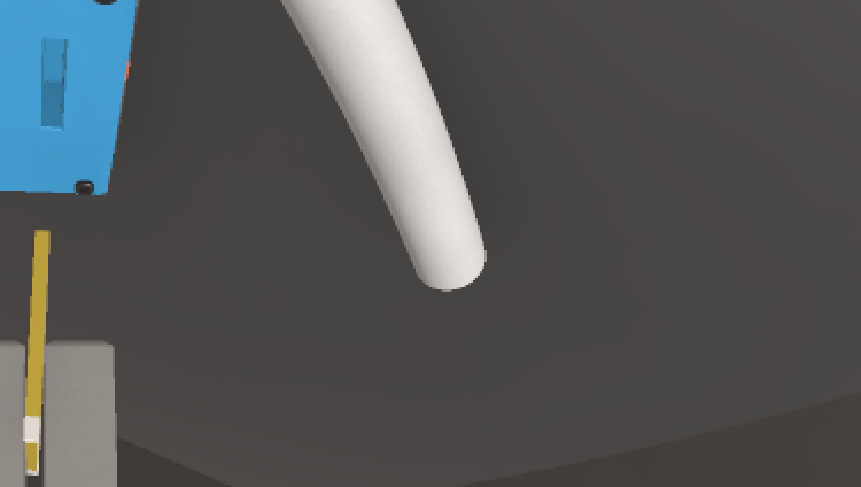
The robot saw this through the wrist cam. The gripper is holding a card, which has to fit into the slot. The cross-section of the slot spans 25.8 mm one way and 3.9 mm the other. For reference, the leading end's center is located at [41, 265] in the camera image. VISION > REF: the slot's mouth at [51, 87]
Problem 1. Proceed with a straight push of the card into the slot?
Yes. It's lined up and straight, so slide it straight in.
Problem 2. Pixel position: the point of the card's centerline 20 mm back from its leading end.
[35, 383]
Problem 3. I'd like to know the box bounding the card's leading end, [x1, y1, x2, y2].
[35, 229, 49, 296]
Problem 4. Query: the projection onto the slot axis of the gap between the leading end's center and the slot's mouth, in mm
37.7 mm
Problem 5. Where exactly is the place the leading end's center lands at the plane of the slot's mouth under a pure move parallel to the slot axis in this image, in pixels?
[51, 88]
